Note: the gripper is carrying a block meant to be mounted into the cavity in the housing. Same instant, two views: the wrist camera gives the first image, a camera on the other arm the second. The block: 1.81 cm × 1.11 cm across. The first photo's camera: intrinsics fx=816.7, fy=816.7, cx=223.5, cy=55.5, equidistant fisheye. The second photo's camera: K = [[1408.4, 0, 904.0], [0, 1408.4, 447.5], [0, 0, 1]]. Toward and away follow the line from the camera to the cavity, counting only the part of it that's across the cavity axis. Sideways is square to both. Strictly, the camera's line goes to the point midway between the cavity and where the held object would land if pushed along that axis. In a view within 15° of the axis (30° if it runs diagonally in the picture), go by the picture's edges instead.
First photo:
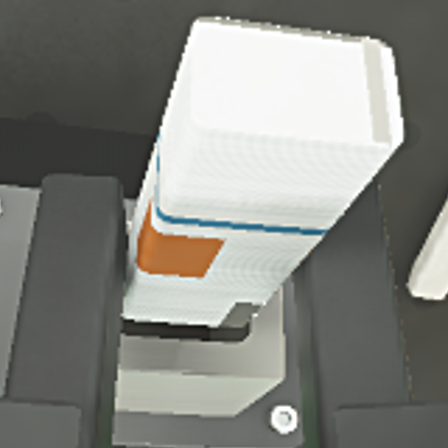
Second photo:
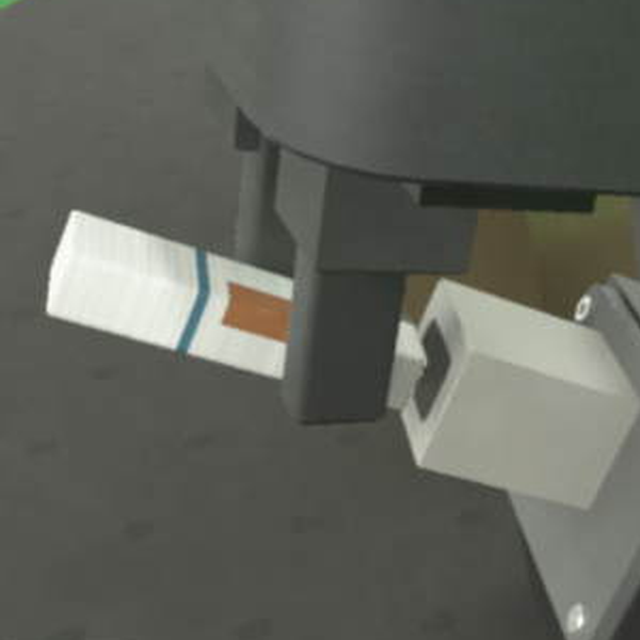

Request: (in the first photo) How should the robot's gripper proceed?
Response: It's lined up and straight, so guide it straight in.
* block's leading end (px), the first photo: (185, 286)
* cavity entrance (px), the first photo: (182, 296)
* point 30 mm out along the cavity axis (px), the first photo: (229, 214)
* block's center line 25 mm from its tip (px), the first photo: (224, 216)
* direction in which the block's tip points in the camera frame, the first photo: [-0.22, 0.56, 0.80]
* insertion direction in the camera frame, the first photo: [-0.22, 0.56, 0.80]
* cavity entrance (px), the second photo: (428, 368)
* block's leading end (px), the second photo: (407, 364)
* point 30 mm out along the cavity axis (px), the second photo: (249, 315)
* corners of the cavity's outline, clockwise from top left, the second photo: (433, 313), (453, 362), (423, 427), (405, 374)
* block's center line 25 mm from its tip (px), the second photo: (257, 319)
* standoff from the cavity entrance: 4 mm
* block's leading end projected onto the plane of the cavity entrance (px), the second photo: (428, 370)
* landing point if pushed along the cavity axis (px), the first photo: (180, 294)

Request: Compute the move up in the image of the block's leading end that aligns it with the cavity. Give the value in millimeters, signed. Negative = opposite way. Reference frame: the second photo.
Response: 0
